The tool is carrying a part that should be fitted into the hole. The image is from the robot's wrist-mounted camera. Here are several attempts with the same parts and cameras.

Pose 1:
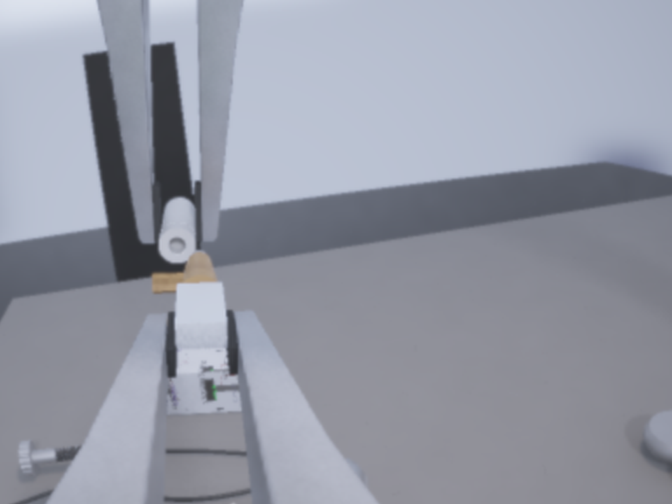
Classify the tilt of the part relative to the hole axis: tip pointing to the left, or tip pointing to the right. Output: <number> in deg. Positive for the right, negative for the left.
0
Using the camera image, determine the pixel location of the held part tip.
[198, 257]
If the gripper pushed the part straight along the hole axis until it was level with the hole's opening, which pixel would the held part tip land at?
[198, 254]

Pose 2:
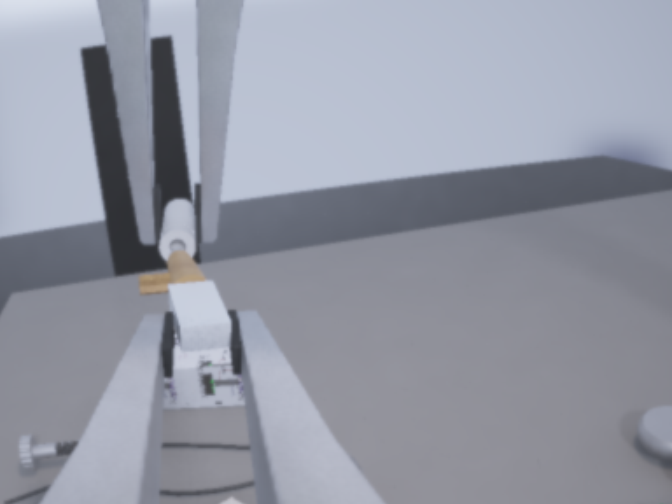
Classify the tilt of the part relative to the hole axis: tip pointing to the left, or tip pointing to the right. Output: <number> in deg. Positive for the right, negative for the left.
-9
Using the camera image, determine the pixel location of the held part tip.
[177, 254]
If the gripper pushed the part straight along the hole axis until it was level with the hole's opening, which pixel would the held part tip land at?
[177, 246]

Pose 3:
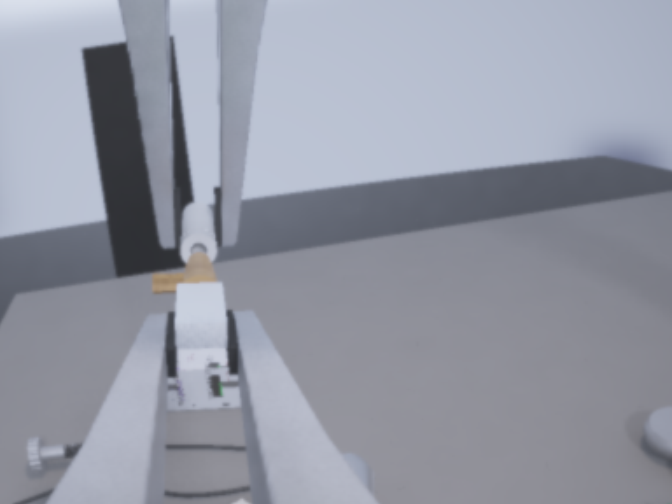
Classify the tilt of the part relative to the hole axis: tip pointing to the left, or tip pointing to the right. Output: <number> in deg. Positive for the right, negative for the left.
0
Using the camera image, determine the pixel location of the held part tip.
[198, 257]
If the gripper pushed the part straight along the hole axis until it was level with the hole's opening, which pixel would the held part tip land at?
[198, 251]

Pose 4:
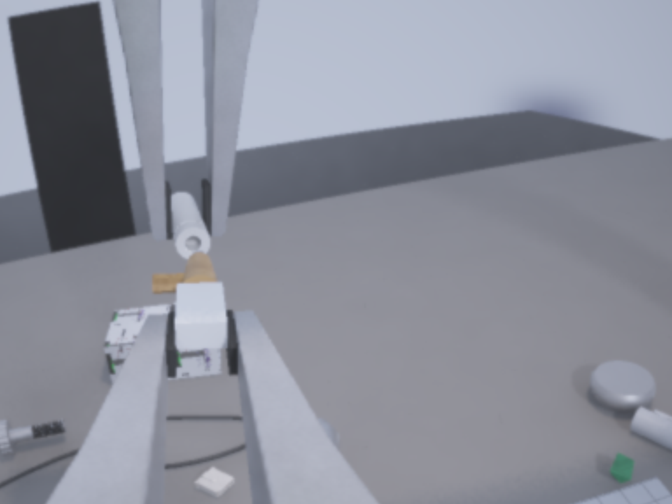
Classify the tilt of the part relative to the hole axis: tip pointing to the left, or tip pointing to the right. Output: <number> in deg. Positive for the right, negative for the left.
6
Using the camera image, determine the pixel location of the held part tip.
[198, 257]
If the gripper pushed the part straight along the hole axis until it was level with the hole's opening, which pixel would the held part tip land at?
[193, 239]

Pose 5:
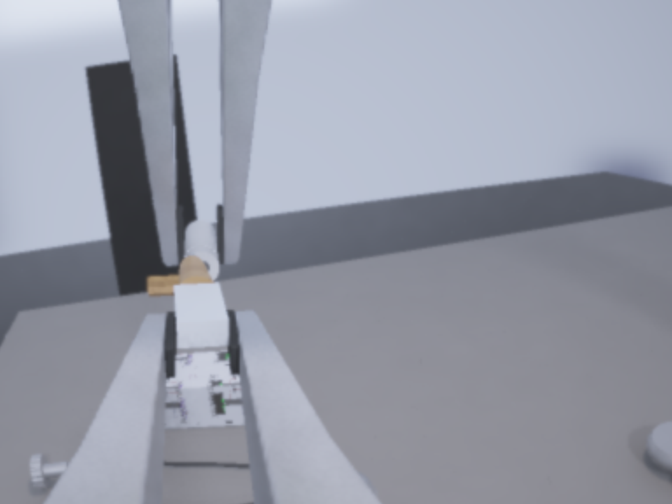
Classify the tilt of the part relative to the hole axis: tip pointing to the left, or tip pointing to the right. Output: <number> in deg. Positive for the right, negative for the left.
-3
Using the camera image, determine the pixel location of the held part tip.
[191, 261]
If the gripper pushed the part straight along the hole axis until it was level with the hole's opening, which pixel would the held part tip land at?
[191, 255]

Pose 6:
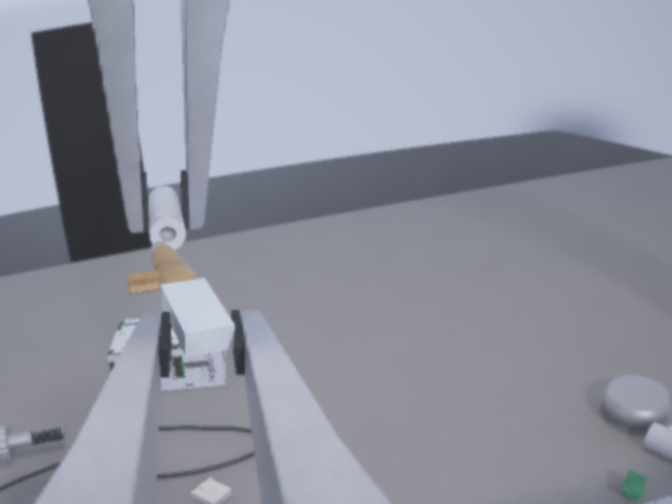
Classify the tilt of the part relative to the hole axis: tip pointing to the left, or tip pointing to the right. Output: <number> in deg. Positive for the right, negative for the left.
-11
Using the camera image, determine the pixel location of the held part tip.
[159, 248]
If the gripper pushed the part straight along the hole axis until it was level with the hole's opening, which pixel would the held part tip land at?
[157, 234]

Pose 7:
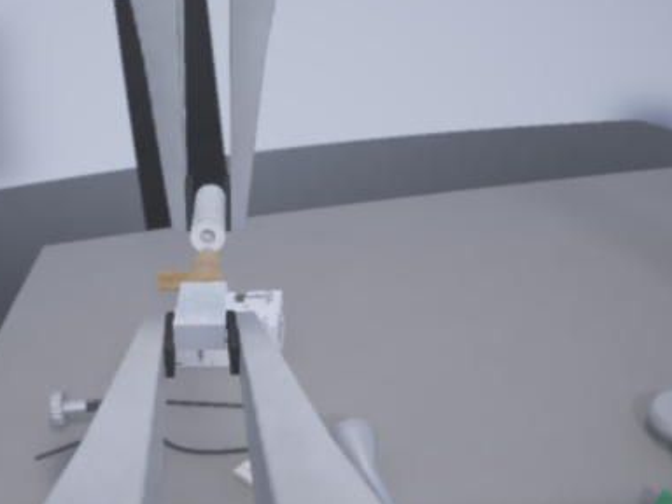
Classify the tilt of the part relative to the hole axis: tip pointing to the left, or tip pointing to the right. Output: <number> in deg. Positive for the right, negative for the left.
1
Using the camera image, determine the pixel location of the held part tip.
[208, 254]
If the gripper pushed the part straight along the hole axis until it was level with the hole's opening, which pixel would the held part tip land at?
[209, 231]

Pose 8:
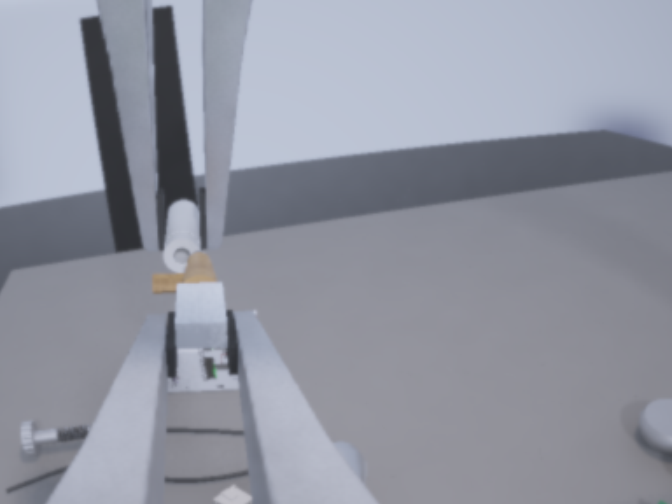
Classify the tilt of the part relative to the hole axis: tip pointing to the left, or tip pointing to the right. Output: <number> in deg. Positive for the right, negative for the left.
0
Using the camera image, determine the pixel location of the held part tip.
[198, 257]
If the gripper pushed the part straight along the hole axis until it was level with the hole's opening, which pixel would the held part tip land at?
[198, 257]
